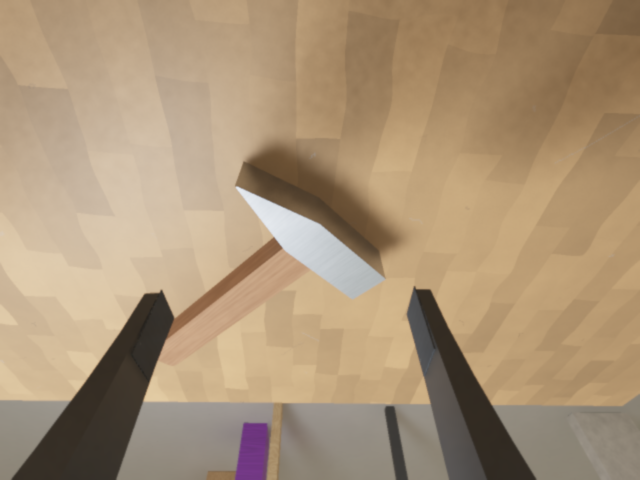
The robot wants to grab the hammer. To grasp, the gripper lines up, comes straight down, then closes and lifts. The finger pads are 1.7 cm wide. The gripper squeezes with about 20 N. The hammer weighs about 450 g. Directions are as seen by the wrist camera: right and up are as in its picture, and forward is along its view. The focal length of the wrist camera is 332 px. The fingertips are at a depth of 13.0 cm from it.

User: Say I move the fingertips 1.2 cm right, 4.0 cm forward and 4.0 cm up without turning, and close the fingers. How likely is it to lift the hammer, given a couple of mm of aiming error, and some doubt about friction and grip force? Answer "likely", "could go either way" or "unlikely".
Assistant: could go either way

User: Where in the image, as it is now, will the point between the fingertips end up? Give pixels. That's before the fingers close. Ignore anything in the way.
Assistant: (320, 209)
